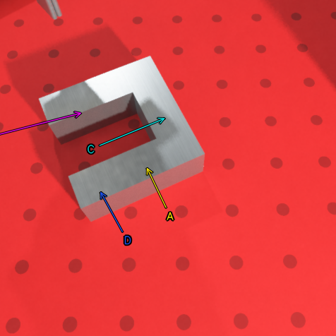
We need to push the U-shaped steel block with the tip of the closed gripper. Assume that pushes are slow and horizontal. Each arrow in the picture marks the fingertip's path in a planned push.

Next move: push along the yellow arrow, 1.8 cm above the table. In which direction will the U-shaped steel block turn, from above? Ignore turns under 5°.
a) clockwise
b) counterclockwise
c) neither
c
